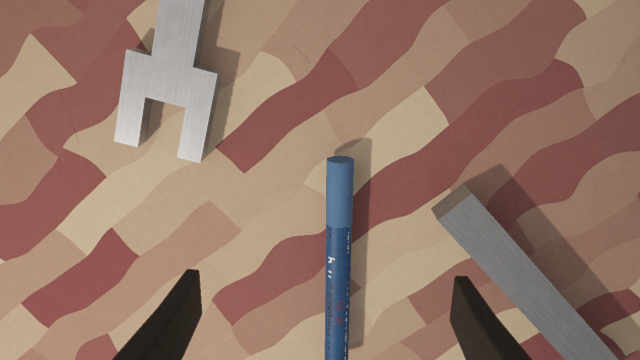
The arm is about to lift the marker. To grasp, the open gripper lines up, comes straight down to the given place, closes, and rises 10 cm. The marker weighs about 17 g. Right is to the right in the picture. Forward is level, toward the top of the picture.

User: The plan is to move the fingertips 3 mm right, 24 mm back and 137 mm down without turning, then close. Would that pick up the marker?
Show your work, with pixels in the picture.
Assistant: Open fingertips: (266, 206) and (398, 209)
Their height above the table: 7 mm
Way in: clear.
The fingers overlap it by 9 mm from their tips.
Width at the pads: 16 mm
Once gripped, the pads press on it head-on.
Weight: about 17 g
Center of mass: (338, 265), 38 mm horizontally from the middle of where it's gripped
The pads can hold that.
Answer: Yes
